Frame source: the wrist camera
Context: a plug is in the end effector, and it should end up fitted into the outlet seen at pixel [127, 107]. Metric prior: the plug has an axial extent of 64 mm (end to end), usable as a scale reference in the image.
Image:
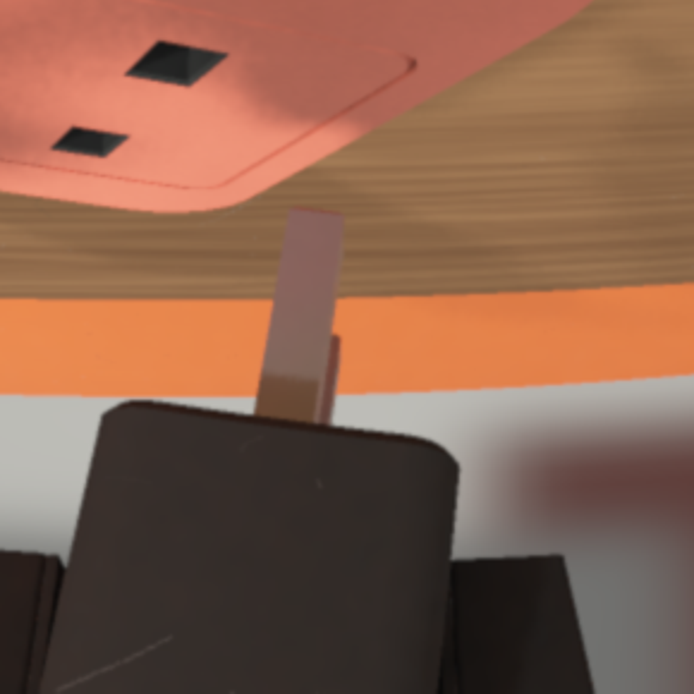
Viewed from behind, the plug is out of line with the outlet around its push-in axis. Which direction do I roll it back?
Clockwise
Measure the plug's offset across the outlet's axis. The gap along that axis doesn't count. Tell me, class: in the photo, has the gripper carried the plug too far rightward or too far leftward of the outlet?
It has carried it too far rightward.
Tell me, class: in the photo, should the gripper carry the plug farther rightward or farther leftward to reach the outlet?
It should carry it farther leftward.
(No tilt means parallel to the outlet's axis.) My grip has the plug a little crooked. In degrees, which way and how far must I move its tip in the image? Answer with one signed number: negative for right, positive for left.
9.3°
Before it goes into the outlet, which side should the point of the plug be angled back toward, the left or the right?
It should be angled back toward the left.
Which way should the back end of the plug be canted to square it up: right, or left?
It should be canted right.
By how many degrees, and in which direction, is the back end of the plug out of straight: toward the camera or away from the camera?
14.5°, toward the camera
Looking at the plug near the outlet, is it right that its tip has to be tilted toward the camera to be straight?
Yes
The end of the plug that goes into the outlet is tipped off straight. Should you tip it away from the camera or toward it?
toward
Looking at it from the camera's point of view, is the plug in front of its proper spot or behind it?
behind
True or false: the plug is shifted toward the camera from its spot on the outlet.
False
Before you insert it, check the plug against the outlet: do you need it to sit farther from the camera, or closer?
Closer
